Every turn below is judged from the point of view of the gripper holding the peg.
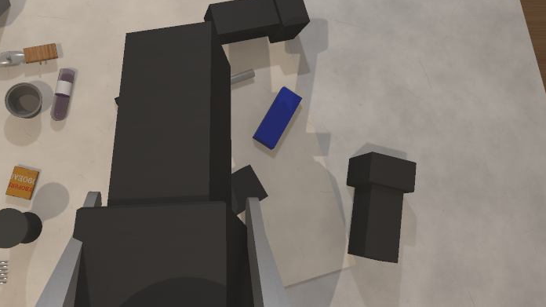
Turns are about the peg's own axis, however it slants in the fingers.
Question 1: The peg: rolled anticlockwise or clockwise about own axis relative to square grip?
anticlockwise
